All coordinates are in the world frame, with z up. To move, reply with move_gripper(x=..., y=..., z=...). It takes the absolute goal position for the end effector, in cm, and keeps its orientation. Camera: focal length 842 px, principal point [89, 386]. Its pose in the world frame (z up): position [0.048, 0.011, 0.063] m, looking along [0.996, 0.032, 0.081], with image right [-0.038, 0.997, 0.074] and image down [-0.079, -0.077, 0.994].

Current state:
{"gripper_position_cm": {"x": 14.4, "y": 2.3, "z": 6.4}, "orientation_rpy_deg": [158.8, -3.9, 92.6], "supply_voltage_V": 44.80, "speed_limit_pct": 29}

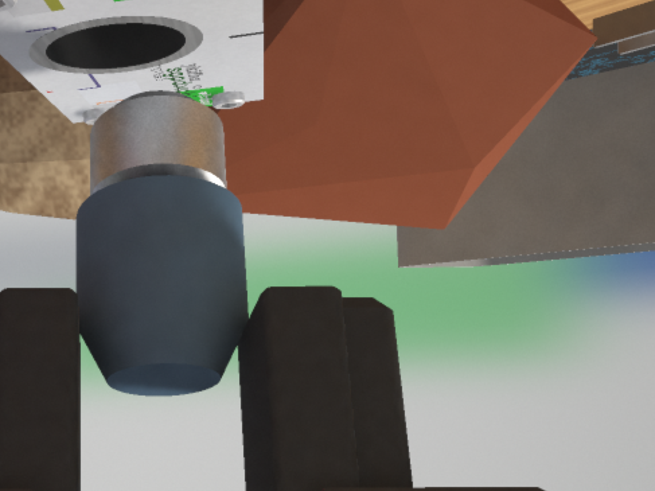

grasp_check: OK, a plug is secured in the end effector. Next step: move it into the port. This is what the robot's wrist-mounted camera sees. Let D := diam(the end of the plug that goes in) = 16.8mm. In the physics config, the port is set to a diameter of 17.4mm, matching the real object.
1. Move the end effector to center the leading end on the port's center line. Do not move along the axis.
move_gripper(x=14.2, y=1.8, z=6.4)
